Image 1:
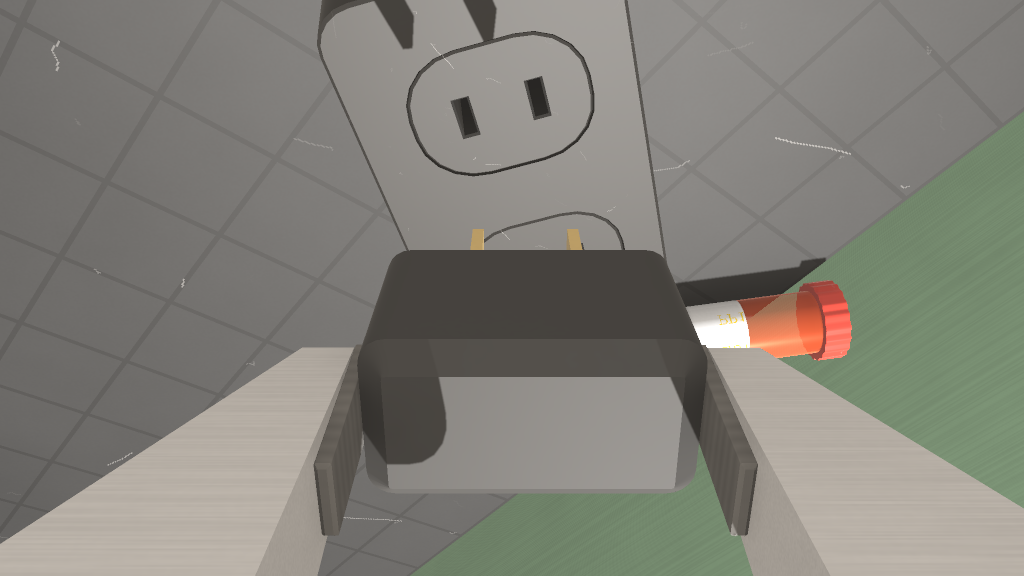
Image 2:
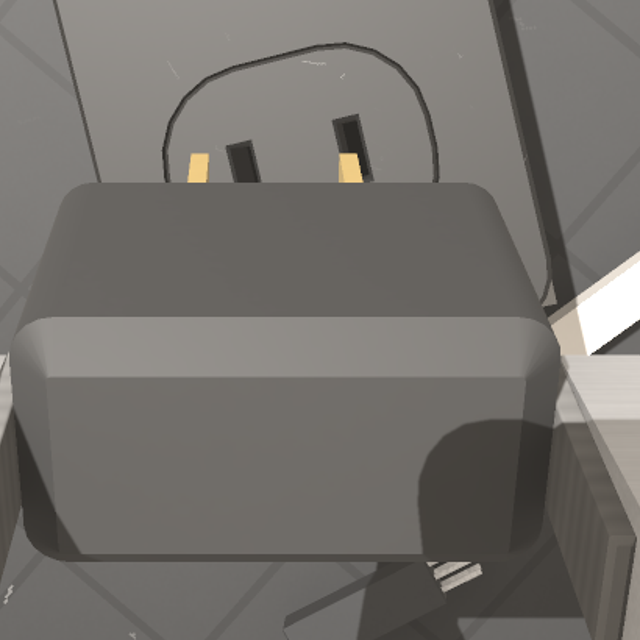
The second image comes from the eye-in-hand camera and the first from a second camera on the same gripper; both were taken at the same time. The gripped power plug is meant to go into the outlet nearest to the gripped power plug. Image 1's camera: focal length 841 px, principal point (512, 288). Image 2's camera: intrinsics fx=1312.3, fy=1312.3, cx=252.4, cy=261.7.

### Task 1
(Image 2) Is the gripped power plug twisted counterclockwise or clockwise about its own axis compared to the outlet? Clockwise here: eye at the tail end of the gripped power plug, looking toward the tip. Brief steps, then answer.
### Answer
Across its tip, its midline runs from (192, 186) to (355, 186)
Matched to the outlet, that would run from (195, 205) to (353, 166)
So it's rolled about 15° clockwise
=> Clockwise

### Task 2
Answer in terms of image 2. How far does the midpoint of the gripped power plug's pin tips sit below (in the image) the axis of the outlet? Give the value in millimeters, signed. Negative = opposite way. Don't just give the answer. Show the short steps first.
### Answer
Tip at (273, 186), outlet at (299, 163)
Gap along the axis ≈ 37.9 mm
Pushed straight in, it lands at (303, 172)
Its miss has a component of 9.4 px down in the image
Scale that way ≈ 8.67 px/mm
Offset = 9.4 / 8.67 = 1.1 mm
=> 1.1

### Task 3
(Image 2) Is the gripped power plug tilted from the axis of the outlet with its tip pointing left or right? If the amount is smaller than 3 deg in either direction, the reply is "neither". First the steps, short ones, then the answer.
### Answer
Tip at (273, 186)
30 mm back along its center line: (280, 351)
If it were straight, that would be at (231, 204)
The difference has a component of 46.3 px right
At about 15.22 px/mm, that's 46.3 / 15.22 = 3.0 mm
Its tail end leans asin(3.0 / 30) = 6° that way, so its tip points left
=> Left

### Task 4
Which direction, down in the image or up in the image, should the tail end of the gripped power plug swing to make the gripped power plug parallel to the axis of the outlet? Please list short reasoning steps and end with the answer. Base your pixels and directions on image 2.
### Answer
Tip at (273, 186)
30 mm back along its center line: (280, 351)
If it were straight, that would be at (231, 204)
The difference has a component of 149.0 px down in the image
At about 15.21 px/mm, that's 149.0 / 15.21 = 9.8 mm
Its tail end leans asin(9.8 / 30) = 19° that way, so its tip points up in the image
=> Up
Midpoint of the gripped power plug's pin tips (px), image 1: (525, 249)
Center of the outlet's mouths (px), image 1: (501, 108)
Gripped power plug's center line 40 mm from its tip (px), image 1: (531, 411)
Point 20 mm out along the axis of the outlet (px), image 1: (514, 178)
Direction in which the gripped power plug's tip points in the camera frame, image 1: [0.00, -0.42, 0.91]
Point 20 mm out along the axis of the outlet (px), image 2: (285, 168)
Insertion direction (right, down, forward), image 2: [0.11, -0.10, 0.99]
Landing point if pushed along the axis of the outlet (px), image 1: (498, 102)
